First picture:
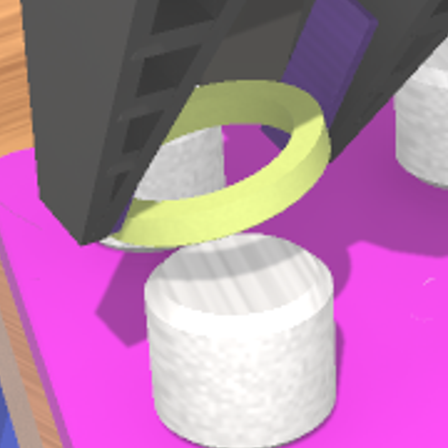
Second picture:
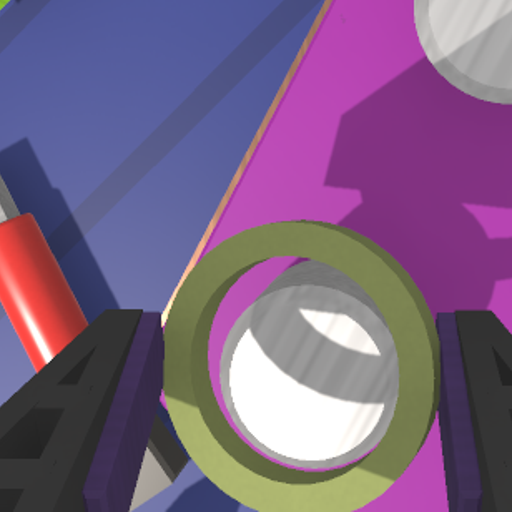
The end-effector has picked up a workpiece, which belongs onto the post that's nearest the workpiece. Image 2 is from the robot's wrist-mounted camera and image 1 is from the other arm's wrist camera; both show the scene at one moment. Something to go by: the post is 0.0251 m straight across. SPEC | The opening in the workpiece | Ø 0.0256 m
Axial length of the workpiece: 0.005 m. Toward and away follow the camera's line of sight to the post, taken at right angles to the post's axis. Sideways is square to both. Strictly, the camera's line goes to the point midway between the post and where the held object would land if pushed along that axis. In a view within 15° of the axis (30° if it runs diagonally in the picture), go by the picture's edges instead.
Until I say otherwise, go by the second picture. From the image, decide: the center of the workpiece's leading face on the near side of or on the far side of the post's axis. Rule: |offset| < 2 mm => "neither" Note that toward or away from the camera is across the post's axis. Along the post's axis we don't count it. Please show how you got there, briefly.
The second picture: leading end at [305, 360], post at [307, 382]
The first picture: leading end at [207, 175], post at [237, 273]
Let g be the gap along the axis, d the offset away from the second picture's camera, and s the offset to the right in the second picture
s ≈ -1.6 mm
In the second picture it looks -2.0 mm out along the axis: 0.38 g + 0.92 d + 0.02 s = -2.0
In the first picture it looks 13.1 mm out along the axis: 0.86 g - 0.5 d + 0.12 s = 13.1
Solving: g = 11.5 mm, d = -6.9 mm
Final answer: Near side

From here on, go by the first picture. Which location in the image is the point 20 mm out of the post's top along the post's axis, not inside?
[229, 137]

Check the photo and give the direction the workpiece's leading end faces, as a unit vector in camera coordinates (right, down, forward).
[0.27, 0.82, 0.50]

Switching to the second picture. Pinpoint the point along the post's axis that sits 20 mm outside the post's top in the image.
[274, 446]

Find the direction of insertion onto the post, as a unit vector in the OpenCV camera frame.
[0.12, -0.05, 0.99]

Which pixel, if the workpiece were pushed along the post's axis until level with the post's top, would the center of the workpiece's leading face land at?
[321, 332]

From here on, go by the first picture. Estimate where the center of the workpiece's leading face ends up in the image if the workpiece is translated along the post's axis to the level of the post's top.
[212, 250]

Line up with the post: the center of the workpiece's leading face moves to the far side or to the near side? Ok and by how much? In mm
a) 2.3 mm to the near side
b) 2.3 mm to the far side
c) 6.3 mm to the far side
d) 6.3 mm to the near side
d

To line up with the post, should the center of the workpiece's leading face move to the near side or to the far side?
Near side

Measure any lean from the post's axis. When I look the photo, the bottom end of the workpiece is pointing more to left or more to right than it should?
right

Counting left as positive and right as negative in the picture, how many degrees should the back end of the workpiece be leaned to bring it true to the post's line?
-12°
